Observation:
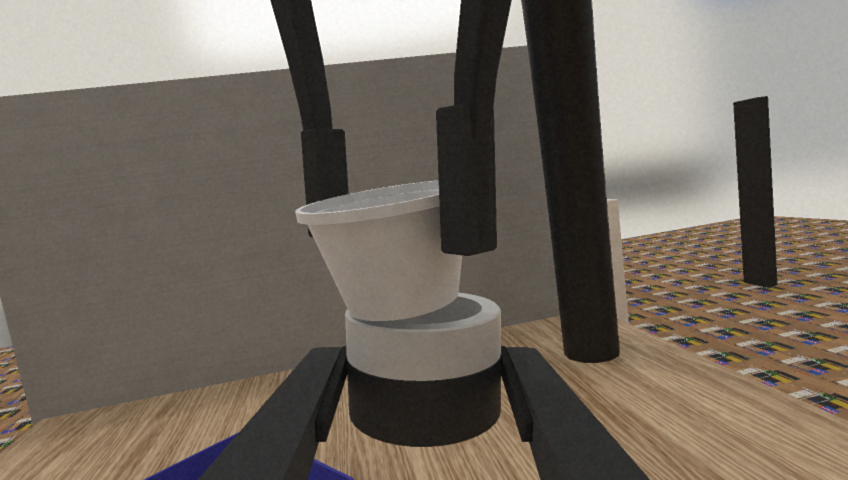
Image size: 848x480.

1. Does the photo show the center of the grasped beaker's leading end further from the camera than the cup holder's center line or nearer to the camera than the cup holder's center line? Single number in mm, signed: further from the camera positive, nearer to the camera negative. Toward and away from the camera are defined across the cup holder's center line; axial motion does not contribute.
-5.7
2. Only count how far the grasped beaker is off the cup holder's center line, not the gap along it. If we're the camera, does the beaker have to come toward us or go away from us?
away from us
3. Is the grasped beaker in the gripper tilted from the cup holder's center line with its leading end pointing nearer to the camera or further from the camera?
Further
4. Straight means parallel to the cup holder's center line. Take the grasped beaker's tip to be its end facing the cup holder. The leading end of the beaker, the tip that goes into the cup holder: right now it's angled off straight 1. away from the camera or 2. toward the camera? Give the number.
1
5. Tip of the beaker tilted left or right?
Right
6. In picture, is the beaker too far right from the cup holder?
No
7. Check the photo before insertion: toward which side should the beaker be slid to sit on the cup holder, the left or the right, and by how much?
The right, 4.2 mm
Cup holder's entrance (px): (422,307)
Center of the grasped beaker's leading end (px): (403,299)
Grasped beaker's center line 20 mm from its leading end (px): (387,208)
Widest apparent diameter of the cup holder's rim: 118 px
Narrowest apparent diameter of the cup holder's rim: 30 px
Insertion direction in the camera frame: [0.02, 0.99, 0.12]
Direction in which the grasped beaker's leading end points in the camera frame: [0.16, 0.97, 0.20]
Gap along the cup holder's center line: 3.3 mm
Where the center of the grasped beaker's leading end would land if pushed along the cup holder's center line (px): (404,314)
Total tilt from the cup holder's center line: 9°
